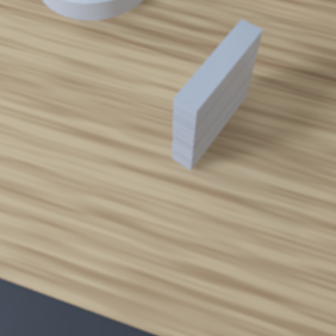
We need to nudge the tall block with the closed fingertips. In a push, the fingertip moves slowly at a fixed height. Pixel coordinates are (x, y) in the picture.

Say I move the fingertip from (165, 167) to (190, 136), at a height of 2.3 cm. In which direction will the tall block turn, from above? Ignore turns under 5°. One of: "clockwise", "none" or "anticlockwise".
none
